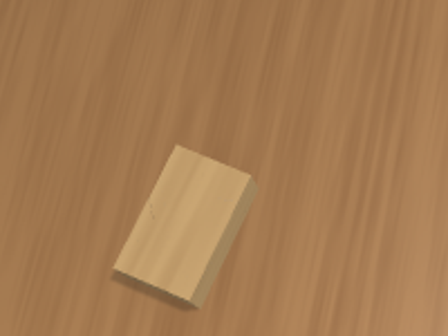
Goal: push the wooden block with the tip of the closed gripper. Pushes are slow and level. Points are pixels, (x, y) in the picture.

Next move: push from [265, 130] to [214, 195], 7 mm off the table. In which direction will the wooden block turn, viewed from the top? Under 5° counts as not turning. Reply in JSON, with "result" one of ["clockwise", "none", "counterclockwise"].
{"result": "none"}
